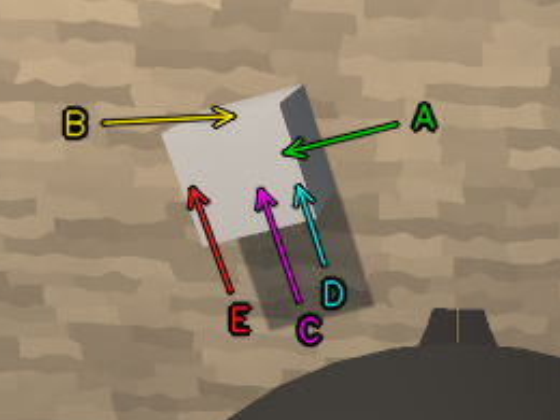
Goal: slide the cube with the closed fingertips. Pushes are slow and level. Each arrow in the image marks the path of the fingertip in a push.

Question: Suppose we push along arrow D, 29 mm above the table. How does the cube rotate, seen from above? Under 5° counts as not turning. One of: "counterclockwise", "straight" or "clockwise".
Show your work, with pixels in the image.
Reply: The push goes from [324, 264] to [298, 187].
In the image, it goes mostly up.
The center of mass is at [255, 161].
The push's line passes right of the center of mass.
Pushing up, right of the center of mass, turns it counterclockwise.
Answer: counterclockwise
